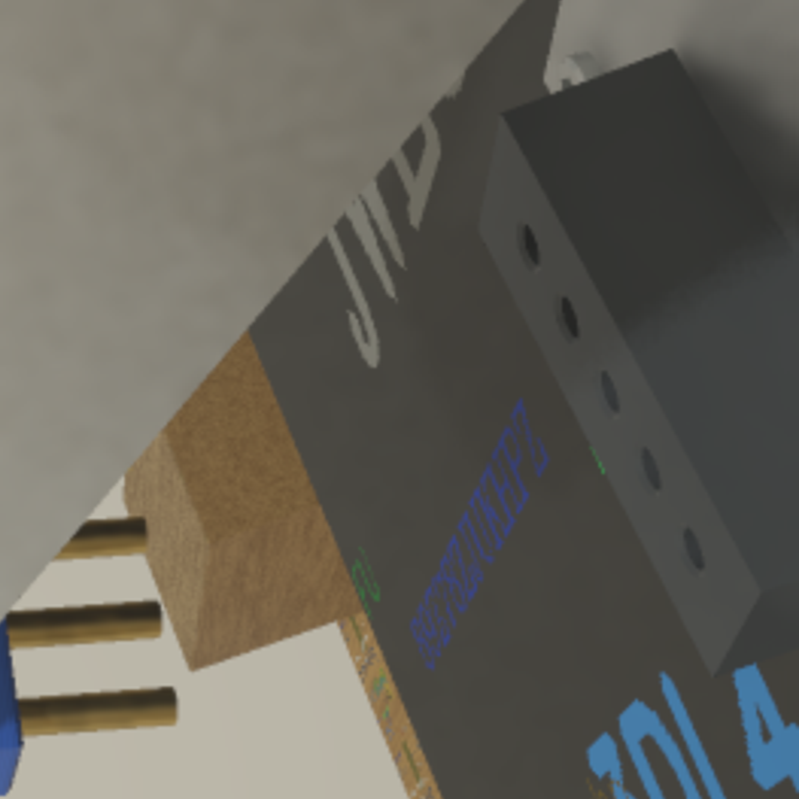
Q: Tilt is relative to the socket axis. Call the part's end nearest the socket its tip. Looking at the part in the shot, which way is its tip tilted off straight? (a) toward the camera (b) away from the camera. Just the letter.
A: b

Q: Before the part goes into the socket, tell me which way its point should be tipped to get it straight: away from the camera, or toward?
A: Toward

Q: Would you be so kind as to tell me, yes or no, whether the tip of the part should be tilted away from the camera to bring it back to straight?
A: No

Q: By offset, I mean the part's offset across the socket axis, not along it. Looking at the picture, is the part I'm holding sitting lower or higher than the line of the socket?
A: higher

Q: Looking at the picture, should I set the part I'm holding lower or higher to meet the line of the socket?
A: lower

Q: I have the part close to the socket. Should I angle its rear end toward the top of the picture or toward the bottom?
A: Bottom

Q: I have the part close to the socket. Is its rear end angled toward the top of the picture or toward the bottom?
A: Top

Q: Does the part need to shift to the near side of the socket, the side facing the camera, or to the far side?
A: far
